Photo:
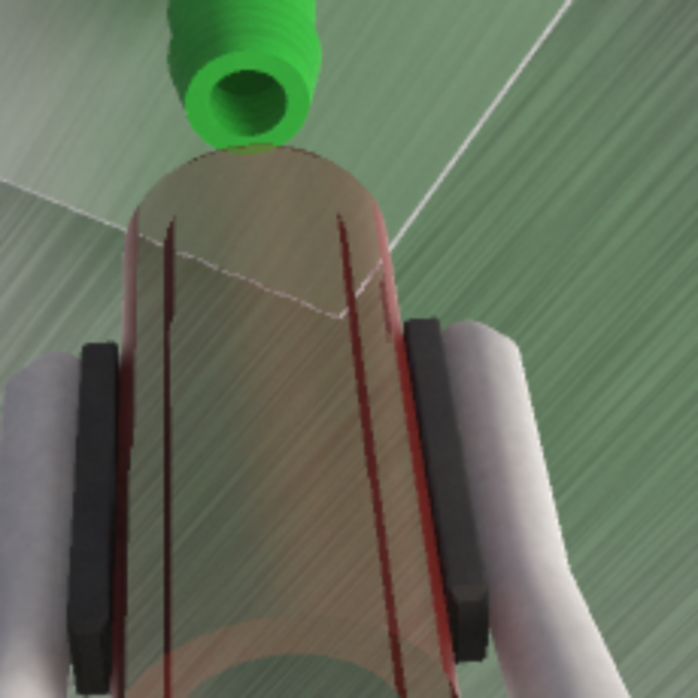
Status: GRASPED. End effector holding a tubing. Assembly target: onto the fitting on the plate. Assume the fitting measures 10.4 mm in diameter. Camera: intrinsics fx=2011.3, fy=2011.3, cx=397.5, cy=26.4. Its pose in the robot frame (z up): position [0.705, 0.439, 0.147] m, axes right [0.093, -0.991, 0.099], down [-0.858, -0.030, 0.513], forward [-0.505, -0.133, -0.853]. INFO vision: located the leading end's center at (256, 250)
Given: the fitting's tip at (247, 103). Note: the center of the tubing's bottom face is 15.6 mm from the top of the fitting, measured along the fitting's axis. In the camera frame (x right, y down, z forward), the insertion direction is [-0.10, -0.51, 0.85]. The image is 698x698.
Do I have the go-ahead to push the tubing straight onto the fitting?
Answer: Yes. It's lined up and straight, so slide it straight on.

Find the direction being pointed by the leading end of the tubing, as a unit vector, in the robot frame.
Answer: [0.00, 0.00, -1.00]

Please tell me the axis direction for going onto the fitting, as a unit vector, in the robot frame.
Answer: [0.00, 0.00, -1.00]

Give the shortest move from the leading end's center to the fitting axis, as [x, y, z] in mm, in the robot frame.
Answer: [0.1, 0.0, 0.0]

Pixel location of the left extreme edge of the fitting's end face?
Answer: (185, 107)

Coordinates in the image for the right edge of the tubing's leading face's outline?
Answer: (387, 241)

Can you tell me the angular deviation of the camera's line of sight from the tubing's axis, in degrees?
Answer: 37 degrees

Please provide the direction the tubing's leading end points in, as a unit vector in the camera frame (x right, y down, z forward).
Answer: [-0.10, -0.51, 0.85]

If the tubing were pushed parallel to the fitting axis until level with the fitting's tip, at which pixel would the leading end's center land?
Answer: (247, 104)
